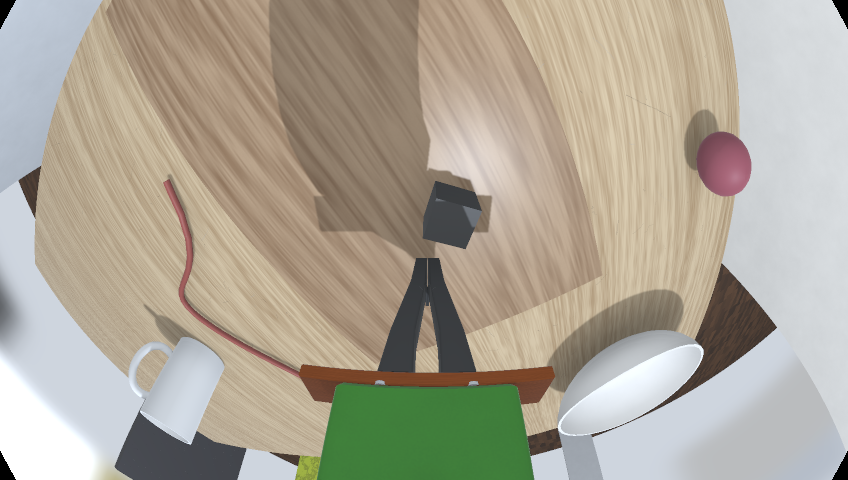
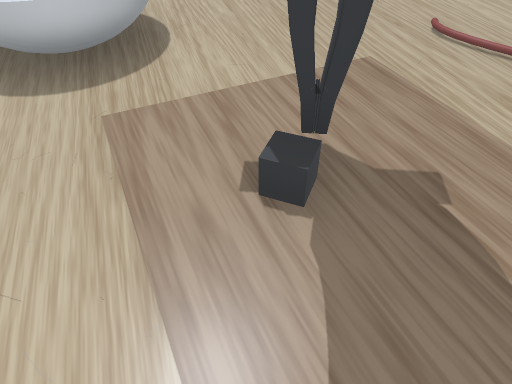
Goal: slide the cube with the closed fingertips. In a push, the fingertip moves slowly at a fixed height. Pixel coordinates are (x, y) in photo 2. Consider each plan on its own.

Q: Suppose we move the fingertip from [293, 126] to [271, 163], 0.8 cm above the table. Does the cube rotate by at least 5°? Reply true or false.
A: true

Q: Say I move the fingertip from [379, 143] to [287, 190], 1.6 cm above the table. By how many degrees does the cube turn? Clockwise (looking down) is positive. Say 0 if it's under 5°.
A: 27

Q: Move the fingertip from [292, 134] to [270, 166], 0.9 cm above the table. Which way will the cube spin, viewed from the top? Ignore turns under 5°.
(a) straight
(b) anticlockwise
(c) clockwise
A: b

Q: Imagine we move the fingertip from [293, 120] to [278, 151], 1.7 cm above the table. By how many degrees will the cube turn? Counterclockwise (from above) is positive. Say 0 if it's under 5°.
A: 24

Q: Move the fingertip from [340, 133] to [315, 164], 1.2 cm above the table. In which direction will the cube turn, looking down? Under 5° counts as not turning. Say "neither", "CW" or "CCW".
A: CW

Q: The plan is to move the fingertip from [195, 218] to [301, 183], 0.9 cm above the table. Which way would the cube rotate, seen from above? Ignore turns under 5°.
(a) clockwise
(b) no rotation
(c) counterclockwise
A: c

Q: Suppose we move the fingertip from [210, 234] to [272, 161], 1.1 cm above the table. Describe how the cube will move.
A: It slides, and turns clockwise by about 55° (seen from above).

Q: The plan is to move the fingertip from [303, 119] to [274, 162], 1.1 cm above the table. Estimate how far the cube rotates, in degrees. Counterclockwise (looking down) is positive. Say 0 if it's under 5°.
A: 25

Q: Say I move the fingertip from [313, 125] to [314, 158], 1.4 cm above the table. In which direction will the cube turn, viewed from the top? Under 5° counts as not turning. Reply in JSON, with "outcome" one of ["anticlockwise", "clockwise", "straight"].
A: {"outcome": "clockwise"}

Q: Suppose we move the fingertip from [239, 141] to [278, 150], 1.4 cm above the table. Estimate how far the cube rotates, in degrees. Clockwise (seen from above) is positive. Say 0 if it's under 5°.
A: 18

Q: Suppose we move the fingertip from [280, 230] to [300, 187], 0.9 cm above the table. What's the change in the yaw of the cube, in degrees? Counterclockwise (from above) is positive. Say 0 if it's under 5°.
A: 20
